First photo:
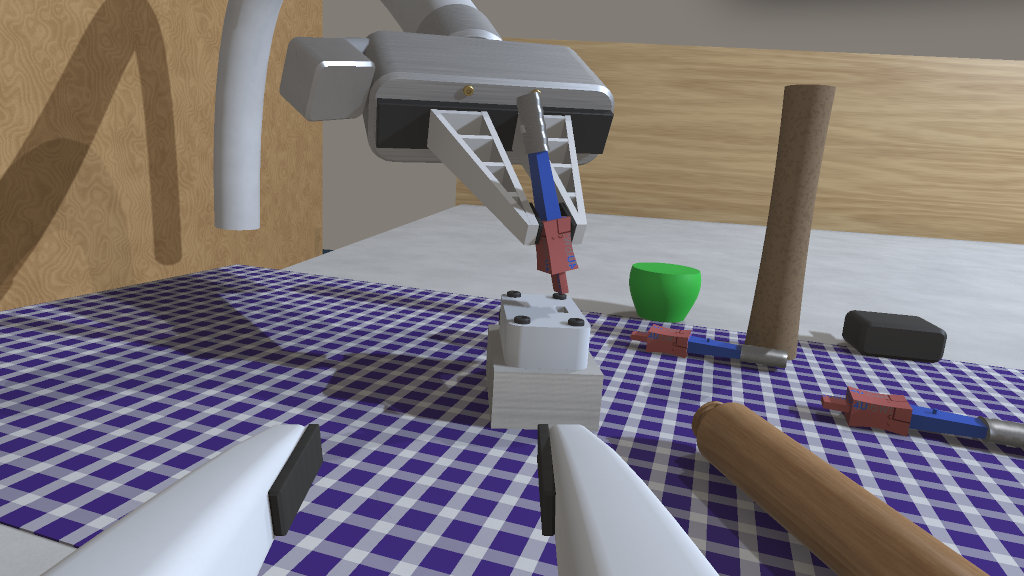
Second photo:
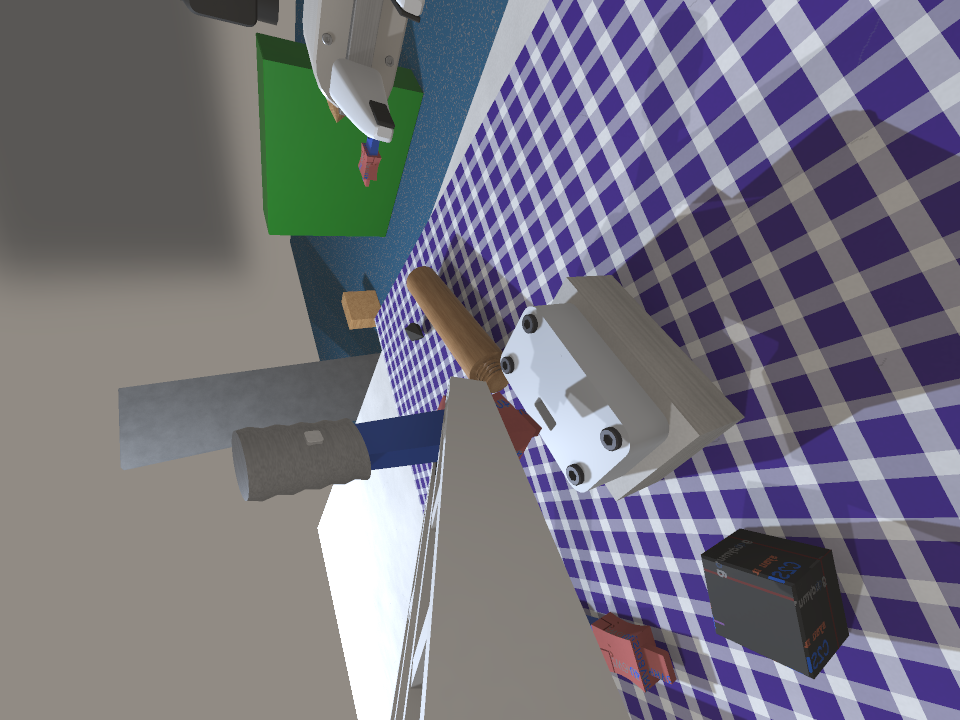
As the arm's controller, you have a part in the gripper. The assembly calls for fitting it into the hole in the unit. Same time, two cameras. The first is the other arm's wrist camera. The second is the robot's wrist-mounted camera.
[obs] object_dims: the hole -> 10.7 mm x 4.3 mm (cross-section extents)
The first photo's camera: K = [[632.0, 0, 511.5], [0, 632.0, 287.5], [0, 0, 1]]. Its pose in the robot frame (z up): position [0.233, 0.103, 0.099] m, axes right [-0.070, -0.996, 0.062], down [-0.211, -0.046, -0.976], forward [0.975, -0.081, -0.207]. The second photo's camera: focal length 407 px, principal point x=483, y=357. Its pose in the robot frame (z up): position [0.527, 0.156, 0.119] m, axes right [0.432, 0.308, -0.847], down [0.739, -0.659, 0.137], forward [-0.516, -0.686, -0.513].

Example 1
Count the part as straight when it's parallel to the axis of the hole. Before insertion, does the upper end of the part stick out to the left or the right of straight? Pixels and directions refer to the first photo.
left
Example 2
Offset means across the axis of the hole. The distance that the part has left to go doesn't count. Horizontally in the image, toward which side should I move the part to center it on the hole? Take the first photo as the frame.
The right.
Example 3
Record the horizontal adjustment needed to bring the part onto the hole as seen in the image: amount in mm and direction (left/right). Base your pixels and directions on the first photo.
0.6 mm right
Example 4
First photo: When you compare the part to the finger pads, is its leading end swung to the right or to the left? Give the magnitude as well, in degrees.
Right, 11 degrees
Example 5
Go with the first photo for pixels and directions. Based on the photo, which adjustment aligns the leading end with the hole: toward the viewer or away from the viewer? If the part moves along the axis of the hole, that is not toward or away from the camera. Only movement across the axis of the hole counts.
Toward
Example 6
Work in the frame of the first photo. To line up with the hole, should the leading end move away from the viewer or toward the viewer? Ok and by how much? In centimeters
Toward, 0.16 cm
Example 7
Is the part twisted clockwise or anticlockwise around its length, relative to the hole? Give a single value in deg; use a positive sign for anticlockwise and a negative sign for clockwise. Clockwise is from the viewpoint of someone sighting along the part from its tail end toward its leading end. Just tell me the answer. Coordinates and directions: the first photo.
14
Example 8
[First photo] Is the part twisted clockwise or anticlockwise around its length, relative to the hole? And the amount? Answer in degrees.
Anticlockwise, 14 degrees
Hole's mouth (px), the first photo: x=561, y=309
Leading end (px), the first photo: x=561, y=291
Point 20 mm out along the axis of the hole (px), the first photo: x=565, y=261
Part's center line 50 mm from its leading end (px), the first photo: x=540, y=169
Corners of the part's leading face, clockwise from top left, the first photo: x=553, y=291, x=560, y=289, x=568, y=292, x=562, y=294
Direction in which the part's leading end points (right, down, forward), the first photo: [0.18, 0.96, 0.20]
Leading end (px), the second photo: x=530, y=422
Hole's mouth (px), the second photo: x=544, y=413
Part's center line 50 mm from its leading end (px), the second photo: x=383, y=443
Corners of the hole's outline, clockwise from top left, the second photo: x=539, y=396, x=556, y=423, x=550, y=431, x=533, y=404
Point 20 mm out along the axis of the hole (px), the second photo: x=492, y=427
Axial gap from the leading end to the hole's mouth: 0.69 cm
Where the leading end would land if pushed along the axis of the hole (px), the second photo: x=548, y=417
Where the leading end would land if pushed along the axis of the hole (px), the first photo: x=559, y=308
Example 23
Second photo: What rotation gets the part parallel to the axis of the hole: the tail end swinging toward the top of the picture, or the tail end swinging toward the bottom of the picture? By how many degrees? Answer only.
Down, 5 degrees
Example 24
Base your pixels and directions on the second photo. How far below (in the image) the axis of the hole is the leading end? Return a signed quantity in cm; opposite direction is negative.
0.14
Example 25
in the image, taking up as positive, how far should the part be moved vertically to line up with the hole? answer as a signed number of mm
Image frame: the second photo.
+1.4 mm
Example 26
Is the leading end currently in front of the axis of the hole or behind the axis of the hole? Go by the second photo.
In front
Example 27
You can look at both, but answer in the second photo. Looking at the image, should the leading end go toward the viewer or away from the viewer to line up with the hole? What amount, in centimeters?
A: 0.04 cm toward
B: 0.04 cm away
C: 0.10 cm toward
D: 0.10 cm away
D
